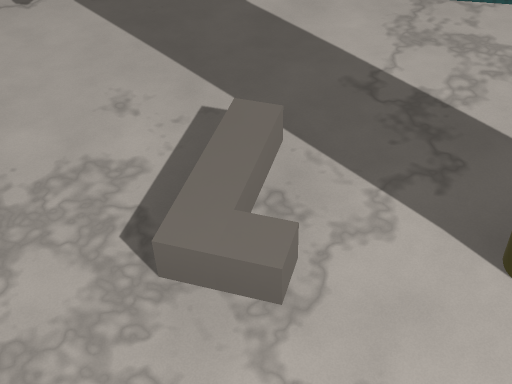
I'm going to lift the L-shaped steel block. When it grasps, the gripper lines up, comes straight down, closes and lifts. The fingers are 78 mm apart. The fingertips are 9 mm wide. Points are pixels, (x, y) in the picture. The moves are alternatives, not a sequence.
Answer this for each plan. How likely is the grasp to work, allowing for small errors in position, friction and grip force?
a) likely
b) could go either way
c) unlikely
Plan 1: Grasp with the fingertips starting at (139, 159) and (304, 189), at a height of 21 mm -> b
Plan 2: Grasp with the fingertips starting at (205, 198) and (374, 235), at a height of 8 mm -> c
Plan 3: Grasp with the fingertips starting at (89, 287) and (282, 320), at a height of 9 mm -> c
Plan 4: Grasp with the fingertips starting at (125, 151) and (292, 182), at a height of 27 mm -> c
